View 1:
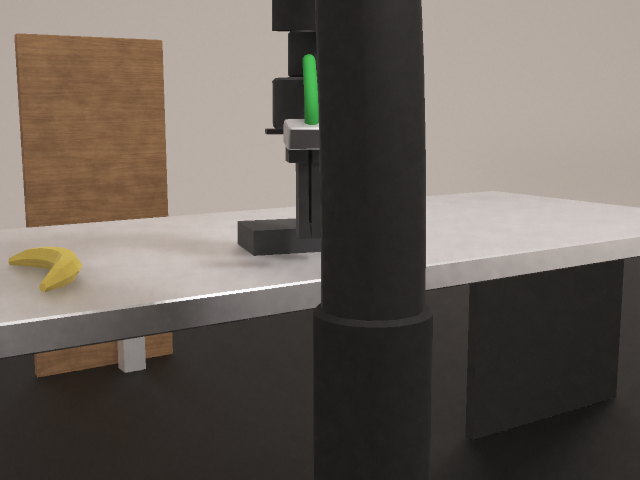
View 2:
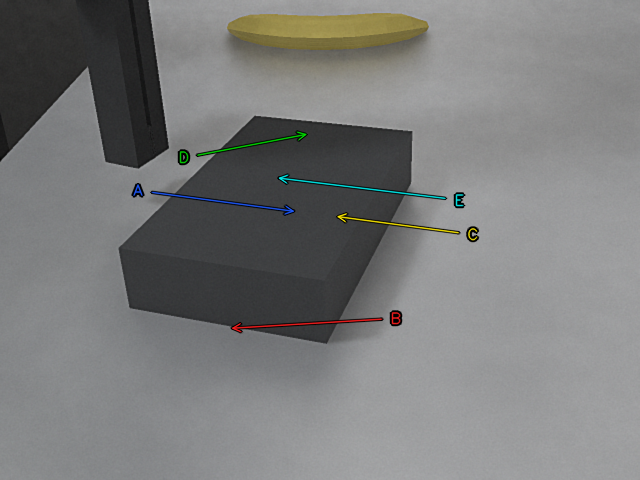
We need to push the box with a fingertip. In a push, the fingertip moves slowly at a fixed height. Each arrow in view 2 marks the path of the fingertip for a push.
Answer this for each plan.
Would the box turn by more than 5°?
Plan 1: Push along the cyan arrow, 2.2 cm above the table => Yes.
